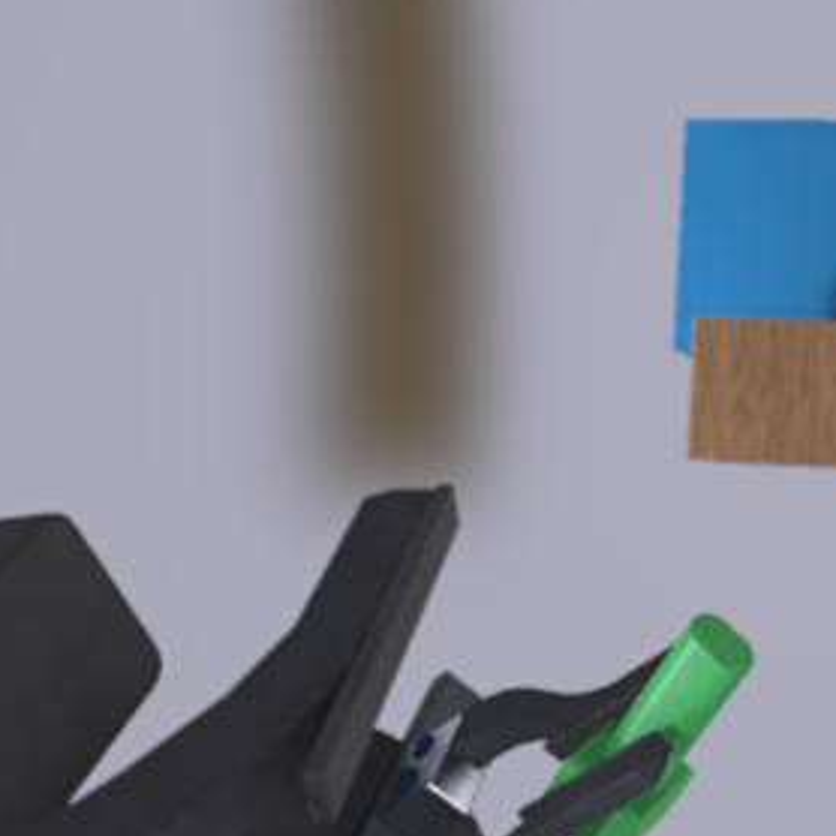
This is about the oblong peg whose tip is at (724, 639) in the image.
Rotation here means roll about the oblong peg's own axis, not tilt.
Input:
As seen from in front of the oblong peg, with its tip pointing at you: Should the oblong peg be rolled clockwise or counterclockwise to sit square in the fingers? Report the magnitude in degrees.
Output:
counterclockwise, 24°
